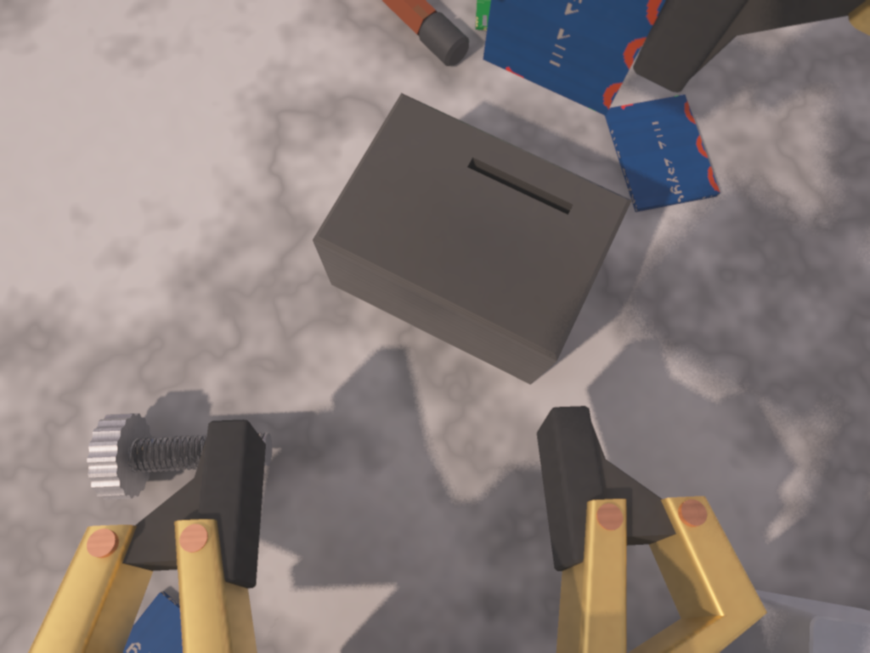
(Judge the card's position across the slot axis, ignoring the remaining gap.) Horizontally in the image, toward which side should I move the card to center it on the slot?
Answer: The right.

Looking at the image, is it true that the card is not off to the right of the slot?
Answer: Yes

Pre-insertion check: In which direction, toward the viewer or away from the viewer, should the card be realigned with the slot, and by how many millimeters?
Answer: Toward the viewer, 5 mm

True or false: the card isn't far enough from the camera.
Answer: False

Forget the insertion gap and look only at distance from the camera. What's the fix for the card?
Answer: Move it toward the camera.

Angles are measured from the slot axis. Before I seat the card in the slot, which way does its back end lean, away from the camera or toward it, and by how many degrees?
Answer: Toward the camera, by 3 degrees.

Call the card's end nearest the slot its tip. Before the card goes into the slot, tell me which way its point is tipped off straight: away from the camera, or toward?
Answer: Away

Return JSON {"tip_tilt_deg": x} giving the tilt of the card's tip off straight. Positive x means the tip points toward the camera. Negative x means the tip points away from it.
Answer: {"tip_tilt_deg": -3}
